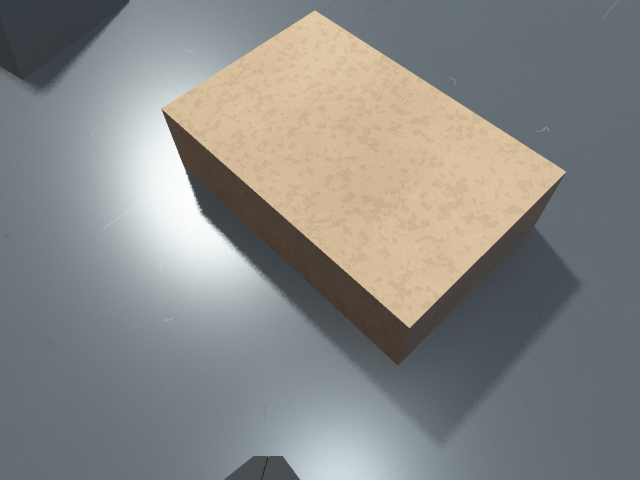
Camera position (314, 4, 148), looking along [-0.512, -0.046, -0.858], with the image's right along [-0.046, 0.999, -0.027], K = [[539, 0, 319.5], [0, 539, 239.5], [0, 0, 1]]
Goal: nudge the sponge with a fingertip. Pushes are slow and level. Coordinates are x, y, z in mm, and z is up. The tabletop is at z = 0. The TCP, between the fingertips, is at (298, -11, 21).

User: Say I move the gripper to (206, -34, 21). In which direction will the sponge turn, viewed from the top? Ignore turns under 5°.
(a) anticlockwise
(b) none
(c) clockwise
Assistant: c

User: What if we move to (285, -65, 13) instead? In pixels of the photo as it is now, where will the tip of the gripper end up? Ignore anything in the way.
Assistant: (65, 411)

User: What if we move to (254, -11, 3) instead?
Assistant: (290, 317)
